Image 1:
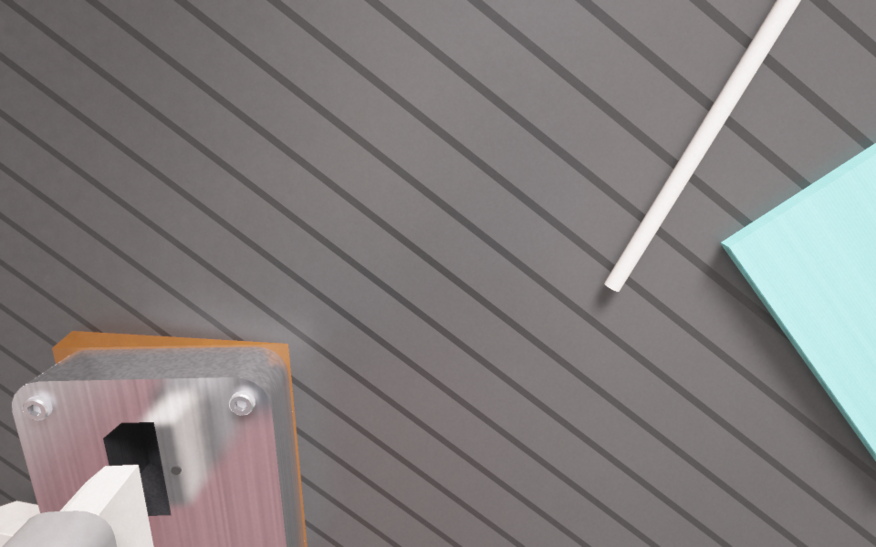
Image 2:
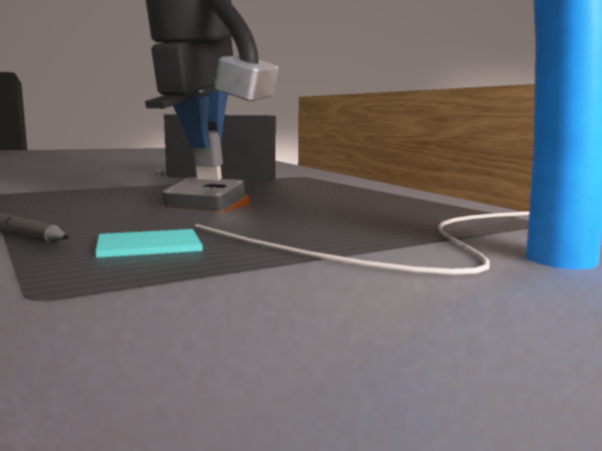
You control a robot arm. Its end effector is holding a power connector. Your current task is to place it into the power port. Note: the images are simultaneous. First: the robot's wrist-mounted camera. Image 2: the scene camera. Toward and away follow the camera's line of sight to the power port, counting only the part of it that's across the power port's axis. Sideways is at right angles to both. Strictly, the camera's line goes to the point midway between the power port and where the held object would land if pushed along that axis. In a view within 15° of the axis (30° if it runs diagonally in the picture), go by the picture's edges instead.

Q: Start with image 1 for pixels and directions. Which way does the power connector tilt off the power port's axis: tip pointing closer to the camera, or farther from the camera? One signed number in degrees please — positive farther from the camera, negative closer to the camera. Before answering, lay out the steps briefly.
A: If it were straight, the power connector would be seen about 48° from end-on
It's seen about 47° from end-on
Its rear end leans 48 - 47 = 1° closer to the camera, so its tip points farther from the camera
=> 1
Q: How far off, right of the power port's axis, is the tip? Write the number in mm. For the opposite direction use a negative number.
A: 2.9
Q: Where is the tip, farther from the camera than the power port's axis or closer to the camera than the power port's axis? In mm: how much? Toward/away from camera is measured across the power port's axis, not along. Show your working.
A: Image 1: tip at (121, 514), power port at (136, 470)
Image 2: tip at (210, 178), power port at (215, 185)
Let g be the gap along the axis, d the offset away from image 1's camera, and s the offset to the right in image 1
s ≈ 2.9 mm
In image 1 it looks 7.5 mm out along the axis: 0.71 g + 0.71 d - 0.01 s = 7.5
In image 2 it looks 7.6 mm out along the axis: 0.96 g + 0.26 d - 0.09 s = 7.6
Solving: g = 7.3 mm, d = 3.3 mm
=> 3.3 mm farther
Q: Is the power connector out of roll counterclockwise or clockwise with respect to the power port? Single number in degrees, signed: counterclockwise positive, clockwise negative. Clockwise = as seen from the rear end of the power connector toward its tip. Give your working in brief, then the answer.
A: Across its tip, its midline runs from (94, 515) to (148, 513)
Matched to the power port, that would run from (94, 515) to (148, 513)
So it's rolled about 0°
=> 0
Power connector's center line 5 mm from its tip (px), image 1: (106, 533)
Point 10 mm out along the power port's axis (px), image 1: (108, 505)
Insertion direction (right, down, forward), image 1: [-0.04, -0.28, 0.96]
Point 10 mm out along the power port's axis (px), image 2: (214, 175)
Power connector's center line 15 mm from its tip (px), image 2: (208, 162)
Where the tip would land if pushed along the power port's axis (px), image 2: (211, 185)
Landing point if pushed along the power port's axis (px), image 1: (140, 488)
